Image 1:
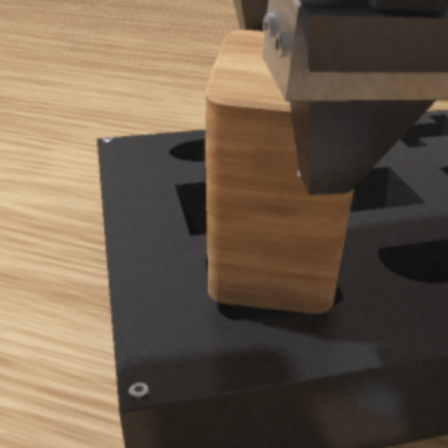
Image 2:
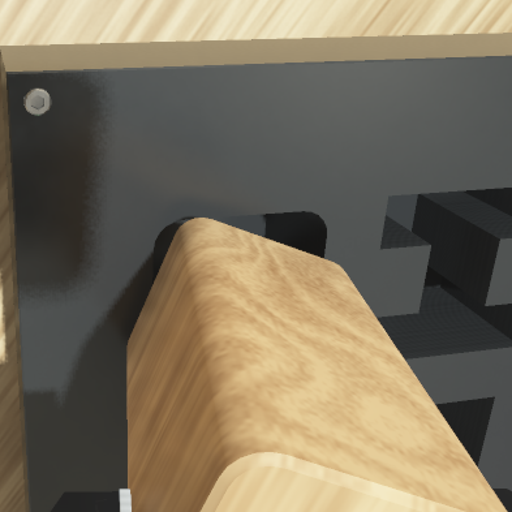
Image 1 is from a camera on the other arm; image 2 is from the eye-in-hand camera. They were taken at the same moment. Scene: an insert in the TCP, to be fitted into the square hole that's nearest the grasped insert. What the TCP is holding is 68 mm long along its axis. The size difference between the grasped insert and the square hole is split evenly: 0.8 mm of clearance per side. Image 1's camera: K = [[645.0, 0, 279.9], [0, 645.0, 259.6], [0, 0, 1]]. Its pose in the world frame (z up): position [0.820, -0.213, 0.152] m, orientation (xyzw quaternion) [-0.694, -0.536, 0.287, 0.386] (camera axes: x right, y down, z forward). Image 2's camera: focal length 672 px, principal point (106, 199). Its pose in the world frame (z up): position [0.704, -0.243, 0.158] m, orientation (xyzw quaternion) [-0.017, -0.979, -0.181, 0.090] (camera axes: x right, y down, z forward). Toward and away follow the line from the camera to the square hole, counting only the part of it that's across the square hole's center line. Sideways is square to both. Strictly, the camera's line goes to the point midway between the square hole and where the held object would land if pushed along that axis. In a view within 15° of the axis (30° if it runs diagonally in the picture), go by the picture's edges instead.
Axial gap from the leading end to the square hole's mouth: 6.7 mm
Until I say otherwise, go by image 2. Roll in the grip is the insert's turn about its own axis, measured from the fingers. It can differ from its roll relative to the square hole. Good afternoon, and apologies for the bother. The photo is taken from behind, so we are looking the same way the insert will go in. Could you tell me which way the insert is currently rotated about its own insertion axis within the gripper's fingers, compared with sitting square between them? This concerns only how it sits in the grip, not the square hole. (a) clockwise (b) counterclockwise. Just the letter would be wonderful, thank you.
a
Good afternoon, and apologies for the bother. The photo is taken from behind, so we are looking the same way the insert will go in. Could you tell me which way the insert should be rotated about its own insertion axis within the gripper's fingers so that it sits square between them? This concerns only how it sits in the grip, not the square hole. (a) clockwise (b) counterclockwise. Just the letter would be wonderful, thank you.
b
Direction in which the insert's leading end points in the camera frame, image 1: [-0.07, 0.72, 0.69]
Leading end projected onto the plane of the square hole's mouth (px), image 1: (274, 283)
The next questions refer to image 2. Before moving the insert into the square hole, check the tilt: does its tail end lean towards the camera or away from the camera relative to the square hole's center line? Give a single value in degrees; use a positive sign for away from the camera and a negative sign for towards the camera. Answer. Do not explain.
-6.9
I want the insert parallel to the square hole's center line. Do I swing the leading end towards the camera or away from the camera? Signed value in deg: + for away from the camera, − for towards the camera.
-6.9
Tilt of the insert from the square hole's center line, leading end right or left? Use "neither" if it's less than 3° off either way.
Right
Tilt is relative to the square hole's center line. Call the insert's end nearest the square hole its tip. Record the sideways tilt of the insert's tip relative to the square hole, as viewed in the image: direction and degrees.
Right, 9.6°
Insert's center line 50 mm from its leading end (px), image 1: (286, 130)
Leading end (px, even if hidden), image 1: (274, 266)
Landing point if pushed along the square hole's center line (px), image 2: (223, 299)
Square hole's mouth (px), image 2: (237, 297)
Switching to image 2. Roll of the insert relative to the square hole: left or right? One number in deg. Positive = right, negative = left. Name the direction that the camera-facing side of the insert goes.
20.0
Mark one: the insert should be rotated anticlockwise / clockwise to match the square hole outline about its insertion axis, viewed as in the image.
anticlockwise
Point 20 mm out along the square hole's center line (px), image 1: (272, 224)
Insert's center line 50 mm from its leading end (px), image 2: (287, 495)
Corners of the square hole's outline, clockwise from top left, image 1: (201, 254), (310, 240), (349, 304), (223, 323)
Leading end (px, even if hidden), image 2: (233, 314)
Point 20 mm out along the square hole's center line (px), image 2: (275, 347)
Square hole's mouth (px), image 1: (271, 278)
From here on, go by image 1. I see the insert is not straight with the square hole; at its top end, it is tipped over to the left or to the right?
It is tipped to the right.
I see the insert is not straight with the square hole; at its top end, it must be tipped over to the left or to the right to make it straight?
It must be tipped to the left.
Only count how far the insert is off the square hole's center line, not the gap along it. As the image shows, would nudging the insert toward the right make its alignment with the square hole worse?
Yes
